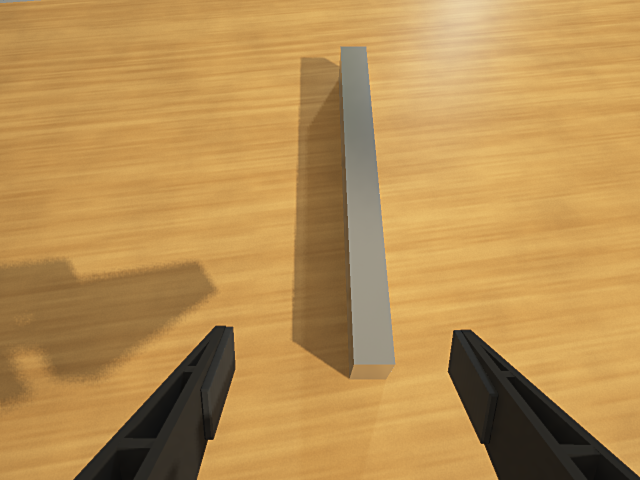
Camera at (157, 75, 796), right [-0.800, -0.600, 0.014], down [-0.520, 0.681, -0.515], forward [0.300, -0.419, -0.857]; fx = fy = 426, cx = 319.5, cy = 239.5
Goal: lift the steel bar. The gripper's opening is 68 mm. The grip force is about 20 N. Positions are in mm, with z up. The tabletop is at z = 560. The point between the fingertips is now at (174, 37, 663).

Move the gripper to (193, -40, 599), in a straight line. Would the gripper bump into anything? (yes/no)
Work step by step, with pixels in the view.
Path of the gripper's tip: (342, 349) to (390, 248)
Height above the table: 103 mm to 39 mm
Nothing is in the way.
Answer: no

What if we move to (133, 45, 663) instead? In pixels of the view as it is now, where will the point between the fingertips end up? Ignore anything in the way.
(445, 458)

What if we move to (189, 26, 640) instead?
(324, 321)

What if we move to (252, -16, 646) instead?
(269, 166)

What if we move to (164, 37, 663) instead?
(368, 368)
